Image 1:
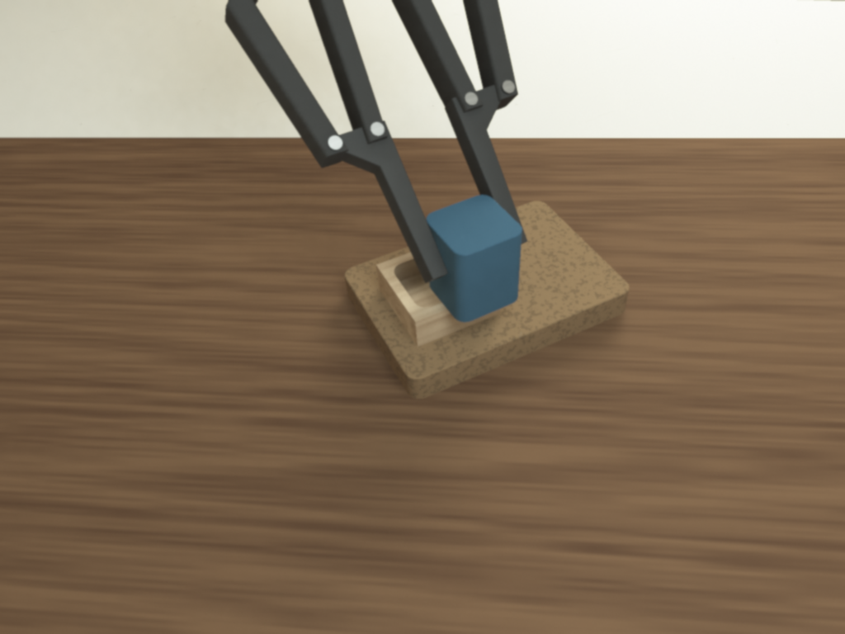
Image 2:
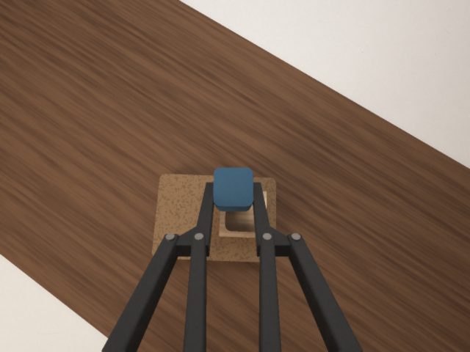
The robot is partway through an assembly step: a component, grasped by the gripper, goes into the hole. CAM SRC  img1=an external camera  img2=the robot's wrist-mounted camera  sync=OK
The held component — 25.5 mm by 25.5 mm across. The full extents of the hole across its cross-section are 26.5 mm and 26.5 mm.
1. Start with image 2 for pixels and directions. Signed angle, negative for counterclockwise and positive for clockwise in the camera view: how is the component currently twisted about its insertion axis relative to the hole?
-2°
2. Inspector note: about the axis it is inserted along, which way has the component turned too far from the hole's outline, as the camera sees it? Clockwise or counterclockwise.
counterclockwise
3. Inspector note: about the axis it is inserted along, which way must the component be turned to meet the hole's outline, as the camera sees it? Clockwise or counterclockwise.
clockwise
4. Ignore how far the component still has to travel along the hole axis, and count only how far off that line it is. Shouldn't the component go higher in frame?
No
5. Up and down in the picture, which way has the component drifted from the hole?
Up
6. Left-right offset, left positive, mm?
7.2 mm
